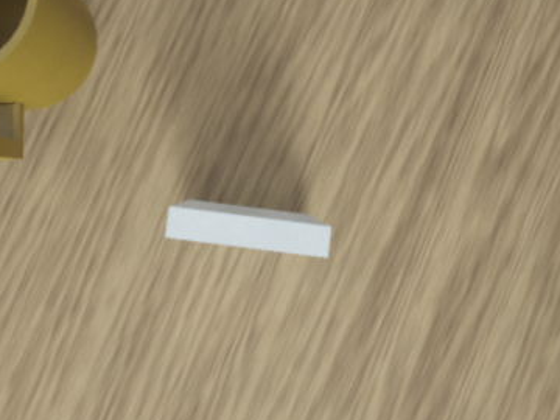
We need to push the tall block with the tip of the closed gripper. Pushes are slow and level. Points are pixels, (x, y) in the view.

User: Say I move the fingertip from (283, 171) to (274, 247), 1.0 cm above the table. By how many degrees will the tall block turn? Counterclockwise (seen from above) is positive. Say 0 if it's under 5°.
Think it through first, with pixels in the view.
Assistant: In the view, it goes mostly down.
The center of mass is at (248, 224).
The push's line passes right of the center of mass.
Pushing down, right of the center of mass, turns it clockwise.
Answer: -39
